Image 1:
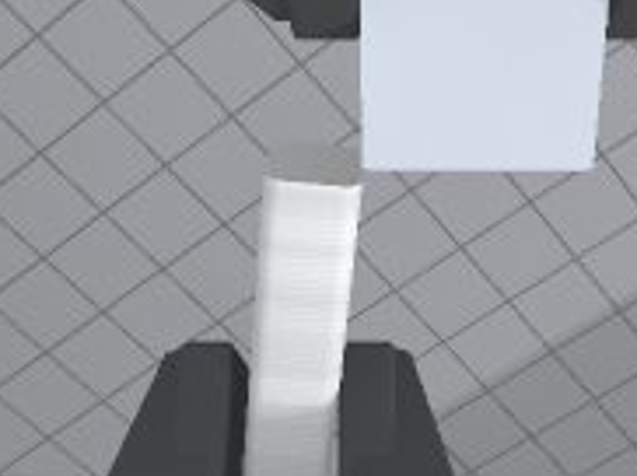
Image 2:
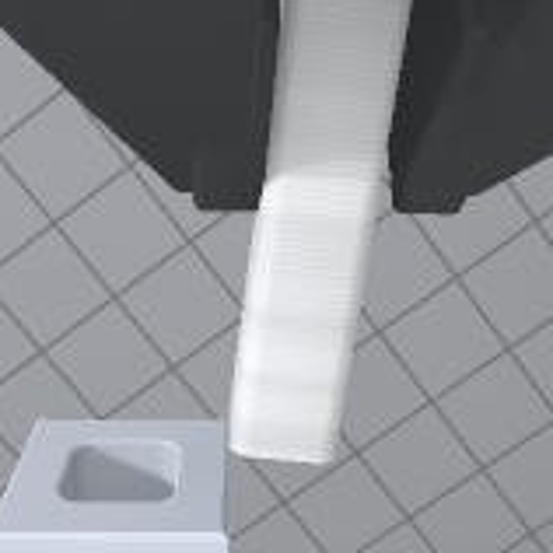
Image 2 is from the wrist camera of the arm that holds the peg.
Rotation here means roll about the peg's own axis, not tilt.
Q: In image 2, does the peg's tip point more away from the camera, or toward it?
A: away
